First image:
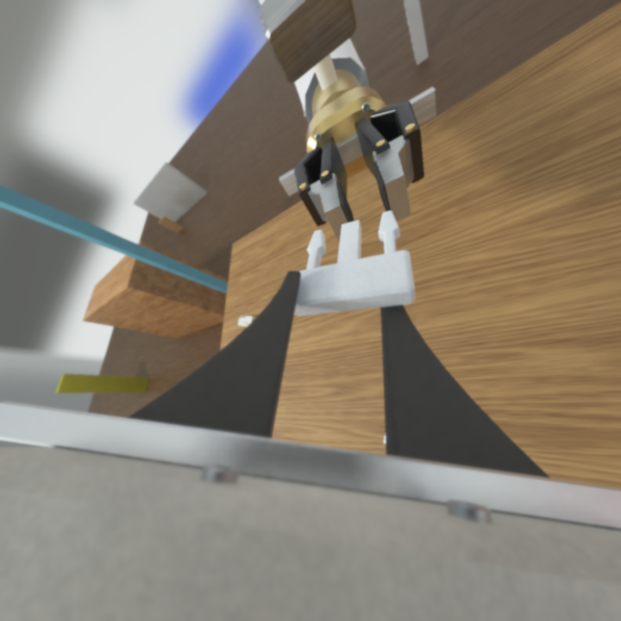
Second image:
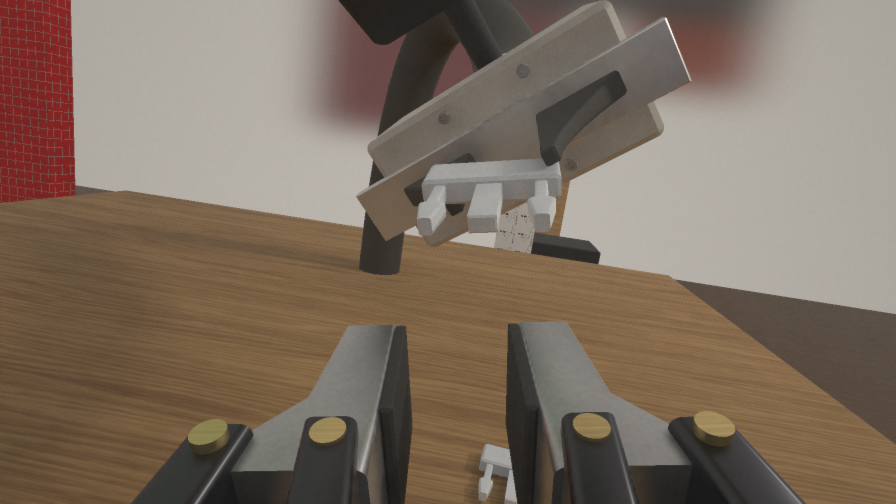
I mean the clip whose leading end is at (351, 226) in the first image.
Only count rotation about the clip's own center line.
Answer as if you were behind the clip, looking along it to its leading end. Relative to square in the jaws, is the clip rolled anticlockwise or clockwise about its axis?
Anticlockwise
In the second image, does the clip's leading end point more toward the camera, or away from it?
Toward
